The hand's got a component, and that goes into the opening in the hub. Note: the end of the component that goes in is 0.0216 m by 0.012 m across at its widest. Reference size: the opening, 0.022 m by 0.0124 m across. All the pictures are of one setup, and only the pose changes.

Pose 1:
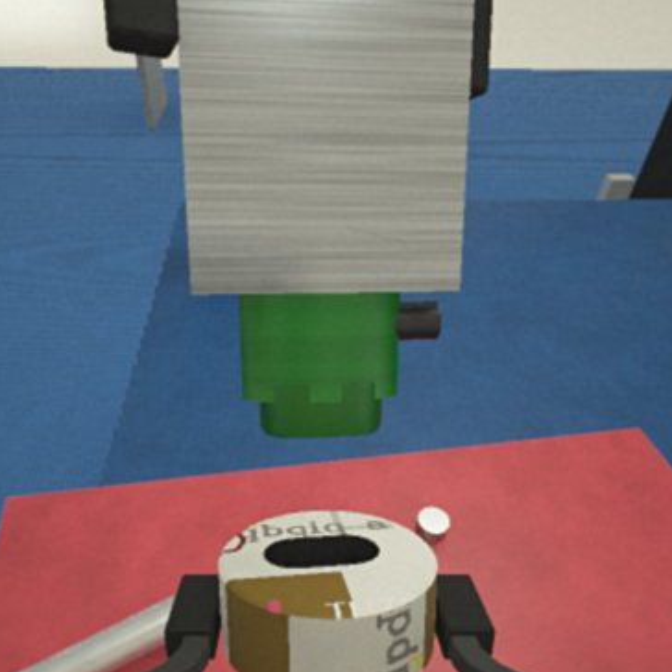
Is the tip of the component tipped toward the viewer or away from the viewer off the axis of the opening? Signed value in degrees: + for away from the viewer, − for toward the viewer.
0
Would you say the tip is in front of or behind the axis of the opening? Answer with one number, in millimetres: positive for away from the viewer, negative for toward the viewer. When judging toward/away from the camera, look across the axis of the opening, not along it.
-0.1
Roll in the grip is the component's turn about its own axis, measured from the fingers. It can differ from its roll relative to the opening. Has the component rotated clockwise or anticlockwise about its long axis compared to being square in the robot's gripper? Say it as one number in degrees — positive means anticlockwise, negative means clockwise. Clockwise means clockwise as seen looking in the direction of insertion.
-18
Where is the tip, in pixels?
(320, 429)
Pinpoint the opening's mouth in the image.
(321, 550)
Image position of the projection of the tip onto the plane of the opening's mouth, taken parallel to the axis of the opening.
(321, 551)
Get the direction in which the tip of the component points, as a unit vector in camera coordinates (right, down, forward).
[0.01, 0.98, 0.22]

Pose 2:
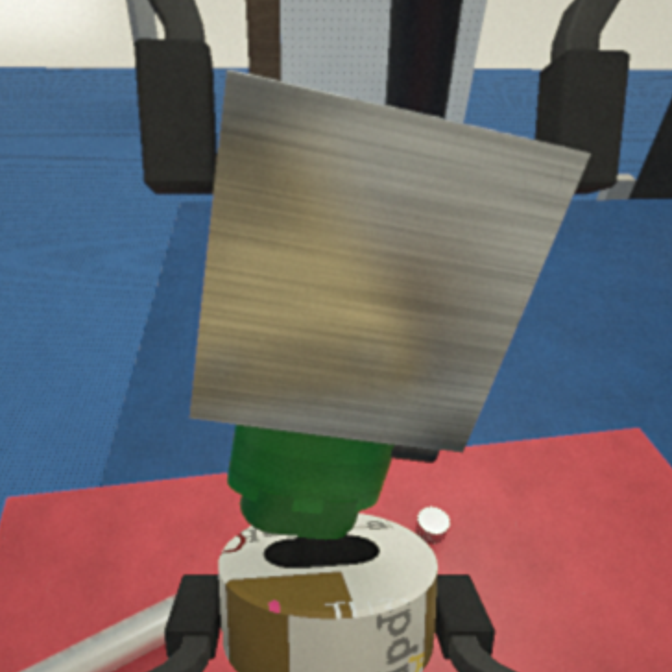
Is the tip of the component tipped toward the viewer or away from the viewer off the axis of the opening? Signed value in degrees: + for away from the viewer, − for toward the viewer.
18
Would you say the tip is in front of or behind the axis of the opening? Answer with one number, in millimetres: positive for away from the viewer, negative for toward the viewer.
-0.8
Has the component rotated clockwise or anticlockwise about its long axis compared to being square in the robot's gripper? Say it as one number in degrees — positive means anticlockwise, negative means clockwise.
-2
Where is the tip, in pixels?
(297, 514)
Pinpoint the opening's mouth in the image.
(321, 550)
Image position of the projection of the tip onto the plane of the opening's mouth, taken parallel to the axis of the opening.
(298, 553)
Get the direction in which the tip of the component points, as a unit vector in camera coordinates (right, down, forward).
[-0.19, 0.84, 0.51]

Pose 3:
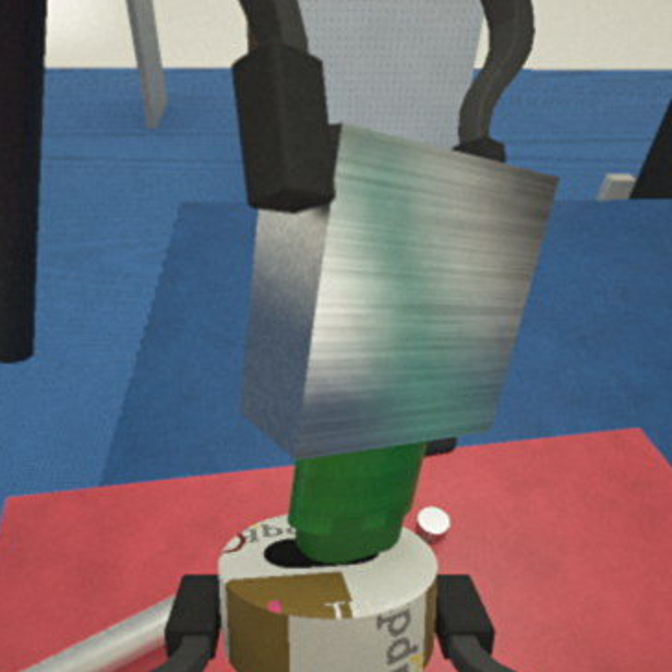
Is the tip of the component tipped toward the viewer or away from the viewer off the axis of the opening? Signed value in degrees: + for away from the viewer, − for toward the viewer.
7
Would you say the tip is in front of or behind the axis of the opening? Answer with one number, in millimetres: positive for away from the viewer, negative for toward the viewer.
0.8
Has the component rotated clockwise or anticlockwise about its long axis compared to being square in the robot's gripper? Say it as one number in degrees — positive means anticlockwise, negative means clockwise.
-16
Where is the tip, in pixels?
(347, 539)
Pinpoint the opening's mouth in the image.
(321, 550)
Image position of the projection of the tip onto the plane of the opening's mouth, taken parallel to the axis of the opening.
(347, 548)
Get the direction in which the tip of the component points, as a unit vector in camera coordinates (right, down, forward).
[-0.13, 0.93, 0.35]

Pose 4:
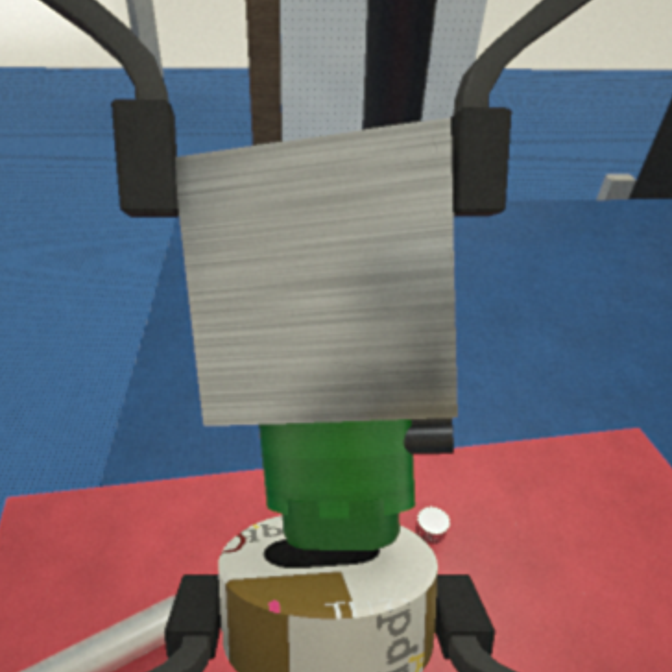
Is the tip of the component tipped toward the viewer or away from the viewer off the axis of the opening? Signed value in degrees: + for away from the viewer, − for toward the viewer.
-1
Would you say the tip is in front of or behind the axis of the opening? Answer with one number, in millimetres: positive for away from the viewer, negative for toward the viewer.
-0.4
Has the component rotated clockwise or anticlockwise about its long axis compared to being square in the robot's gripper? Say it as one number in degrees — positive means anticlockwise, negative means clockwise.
-18
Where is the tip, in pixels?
(341, 536)
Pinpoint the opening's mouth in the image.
(321, 550)
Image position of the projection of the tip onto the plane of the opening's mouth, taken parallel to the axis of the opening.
(341, 551)
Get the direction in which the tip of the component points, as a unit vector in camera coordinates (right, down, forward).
[0.08, 0.98, 0.19]

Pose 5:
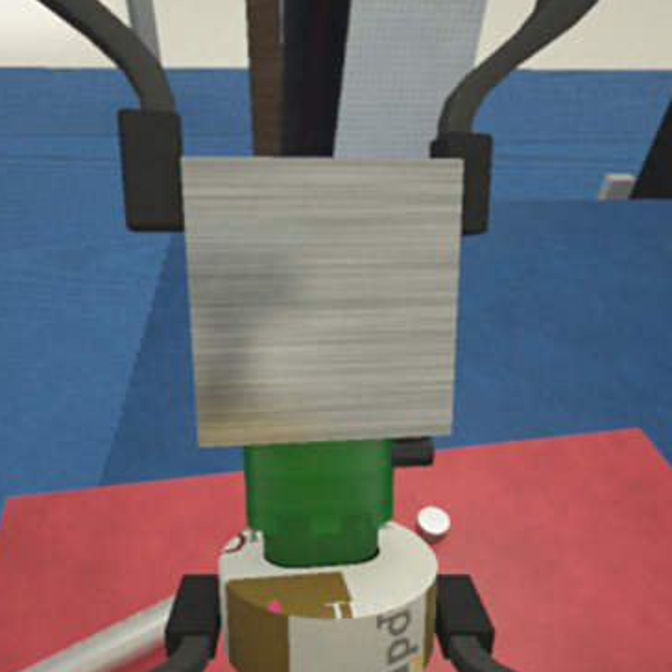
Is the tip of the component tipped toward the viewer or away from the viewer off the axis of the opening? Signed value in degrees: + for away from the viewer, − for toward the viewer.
0
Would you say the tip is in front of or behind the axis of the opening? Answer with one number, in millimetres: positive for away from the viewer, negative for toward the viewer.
-0.1
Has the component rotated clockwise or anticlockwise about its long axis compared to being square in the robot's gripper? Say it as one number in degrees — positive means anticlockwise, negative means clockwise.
-9
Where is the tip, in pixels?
(321, 549)
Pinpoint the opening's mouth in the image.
(321, 550)
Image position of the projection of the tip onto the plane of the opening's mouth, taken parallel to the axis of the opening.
(321, 550)
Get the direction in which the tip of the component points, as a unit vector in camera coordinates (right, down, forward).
[0.02, 0.98, 0.22]

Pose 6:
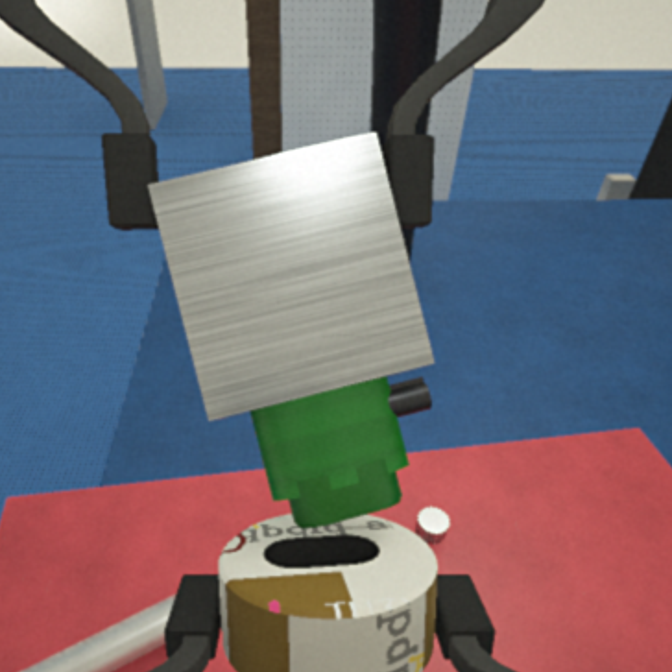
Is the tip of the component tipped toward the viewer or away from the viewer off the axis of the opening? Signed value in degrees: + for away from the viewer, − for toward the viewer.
-12
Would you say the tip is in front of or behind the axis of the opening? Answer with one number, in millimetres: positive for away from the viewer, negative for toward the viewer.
5.0
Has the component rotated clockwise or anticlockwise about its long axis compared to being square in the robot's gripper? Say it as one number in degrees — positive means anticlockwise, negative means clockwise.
-1
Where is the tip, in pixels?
(349, 512)
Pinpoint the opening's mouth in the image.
(321, 550)
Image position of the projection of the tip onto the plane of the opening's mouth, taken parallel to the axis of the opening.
(349, 539)
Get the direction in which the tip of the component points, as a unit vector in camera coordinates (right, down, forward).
[0.25, 0.97, 0.01]
